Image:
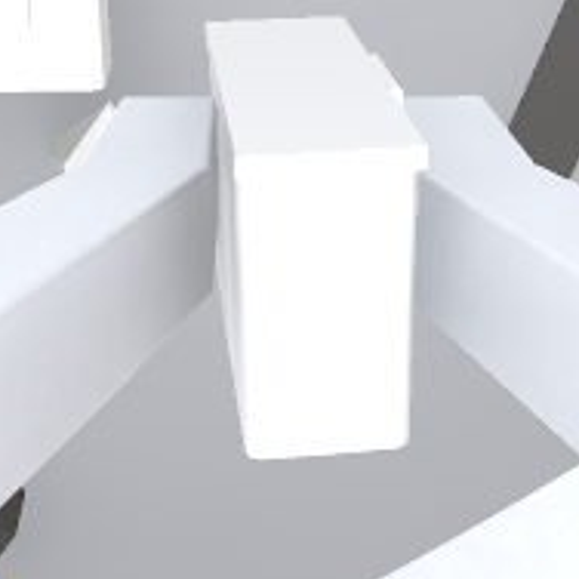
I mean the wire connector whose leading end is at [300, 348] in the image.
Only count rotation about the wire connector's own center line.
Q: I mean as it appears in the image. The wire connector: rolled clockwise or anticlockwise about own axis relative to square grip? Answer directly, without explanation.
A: anticlockwise
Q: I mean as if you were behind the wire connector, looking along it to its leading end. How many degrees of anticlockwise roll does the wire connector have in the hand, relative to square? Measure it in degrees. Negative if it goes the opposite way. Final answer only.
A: 6
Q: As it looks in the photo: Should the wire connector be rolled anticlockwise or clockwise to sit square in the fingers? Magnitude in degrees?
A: 6° clockwise
